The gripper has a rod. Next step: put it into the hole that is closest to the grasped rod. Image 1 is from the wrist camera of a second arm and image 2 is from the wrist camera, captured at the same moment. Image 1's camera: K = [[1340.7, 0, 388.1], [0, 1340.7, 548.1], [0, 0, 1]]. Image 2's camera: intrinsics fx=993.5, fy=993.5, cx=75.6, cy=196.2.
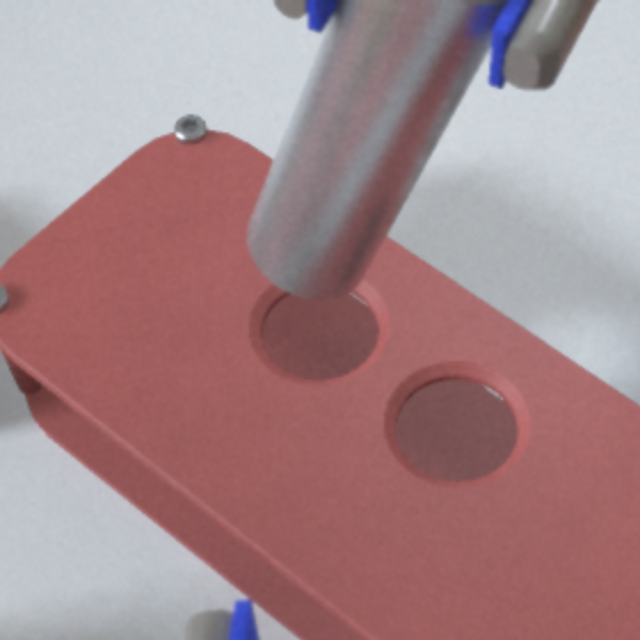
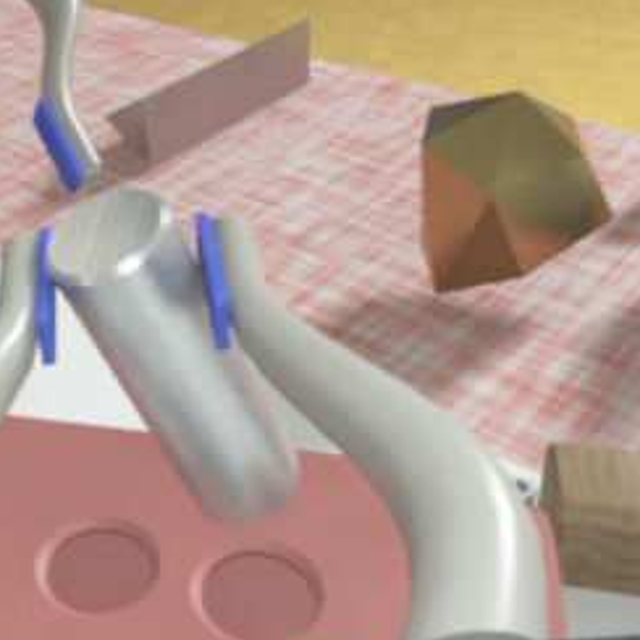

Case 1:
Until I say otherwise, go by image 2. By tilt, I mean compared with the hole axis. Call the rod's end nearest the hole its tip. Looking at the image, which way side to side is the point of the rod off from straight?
Right
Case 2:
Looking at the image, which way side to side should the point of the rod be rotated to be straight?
Left
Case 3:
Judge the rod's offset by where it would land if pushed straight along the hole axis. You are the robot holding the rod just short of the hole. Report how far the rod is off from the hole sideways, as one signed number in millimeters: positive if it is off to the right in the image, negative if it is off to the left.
-1.2 mm
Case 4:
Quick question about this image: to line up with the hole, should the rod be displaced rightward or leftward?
It should be displaced rightward.
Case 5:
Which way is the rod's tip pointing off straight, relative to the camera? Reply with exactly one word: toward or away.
away
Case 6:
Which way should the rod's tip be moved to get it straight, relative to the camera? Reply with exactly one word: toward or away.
toward
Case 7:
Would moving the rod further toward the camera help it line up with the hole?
Yes
